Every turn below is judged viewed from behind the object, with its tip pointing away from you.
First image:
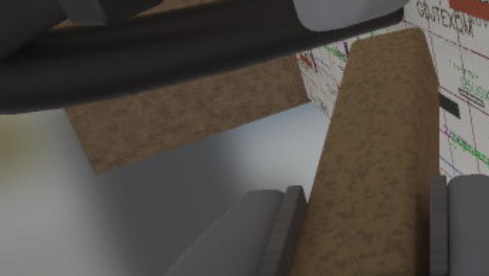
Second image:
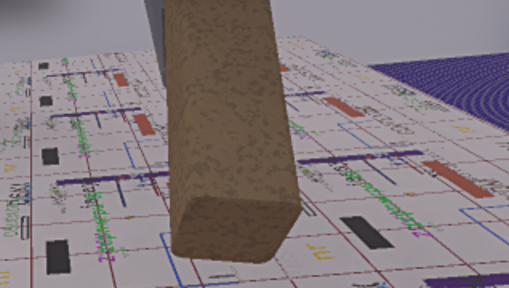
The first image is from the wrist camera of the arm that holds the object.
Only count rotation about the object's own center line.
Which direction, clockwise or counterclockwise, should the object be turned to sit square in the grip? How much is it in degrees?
9 degrees clockwise

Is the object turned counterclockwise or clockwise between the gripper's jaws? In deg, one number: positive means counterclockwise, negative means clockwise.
9
